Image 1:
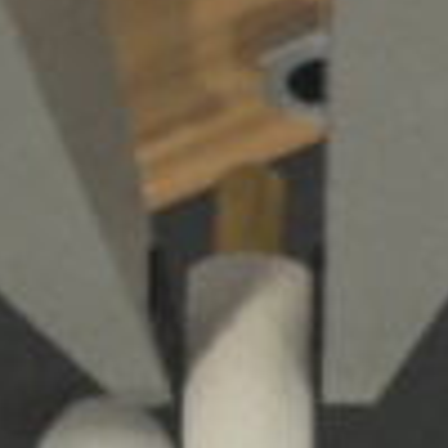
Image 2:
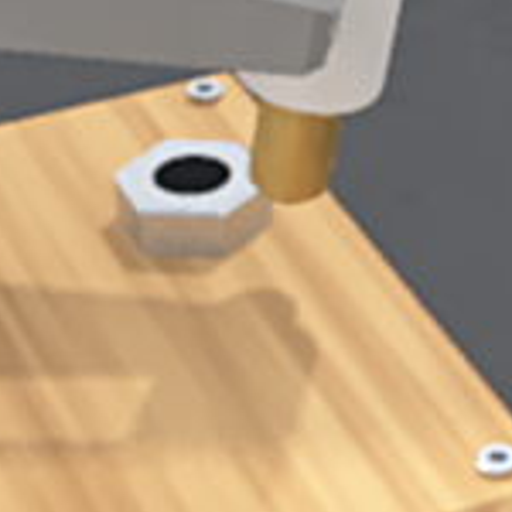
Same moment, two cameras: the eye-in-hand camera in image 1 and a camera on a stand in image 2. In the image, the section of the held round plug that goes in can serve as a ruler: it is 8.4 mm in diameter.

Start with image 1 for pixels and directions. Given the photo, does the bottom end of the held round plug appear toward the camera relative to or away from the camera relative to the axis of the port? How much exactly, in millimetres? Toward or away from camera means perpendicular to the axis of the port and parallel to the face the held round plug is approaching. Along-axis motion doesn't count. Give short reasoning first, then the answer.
Image 1: tip at x=251, y=174, port at x=321, y=82
Image 2: tip at x=285, y=187, port at x=191, y=175
Let g be the gap along the axis, d the offset away from image 1's camera, and s the offset to the right in image 1
s ≈ -8.5 mm
In image 1 it looks 11.2 mm out along the axis: 0.74 g + 0.67 d + 0.02 s = 11.2
In image 2 it looks 9.4 mm across the axis (right is positive): 0.97 d + 0.25 s = 9.4
Solving: g = 4.6 mm, d = 11.9 mm
Final answer: away, 11.9 mm

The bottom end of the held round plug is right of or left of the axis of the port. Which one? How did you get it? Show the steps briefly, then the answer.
Tip at x=251, y=174, port at x=321, y=82
Gap along the axis ≈ 4.7 mm
Pushed straight in, it lands at x=251, y=145
Its miss has a component of 70.3 px left
Scale that way ≈ 8.26 px/mm
Offset = 70.3 / 8.26 = 8.5 mm
Final answer: left

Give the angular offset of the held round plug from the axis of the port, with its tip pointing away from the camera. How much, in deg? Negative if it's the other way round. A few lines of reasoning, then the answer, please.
If it were straight, the held round plug would be seen about 51° from end-on
It's seen about 63° from end-on
Its rear end leans 63 - 51 = 12° away from the camera, so its tip points toward the camera
Final answer: -12

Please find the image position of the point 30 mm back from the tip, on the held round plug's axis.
x=247, y=404

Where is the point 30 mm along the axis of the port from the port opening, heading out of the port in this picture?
x=326, y=289

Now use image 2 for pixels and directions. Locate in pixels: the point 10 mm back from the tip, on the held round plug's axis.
x=301, y=105

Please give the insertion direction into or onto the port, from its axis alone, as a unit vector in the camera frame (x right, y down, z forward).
[0.04, 0.81, 0.58]

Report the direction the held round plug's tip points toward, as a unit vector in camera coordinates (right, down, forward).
[-0.15, 0.77, 0.61]

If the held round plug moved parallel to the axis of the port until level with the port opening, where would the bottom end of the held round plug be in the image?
x=287, y=226
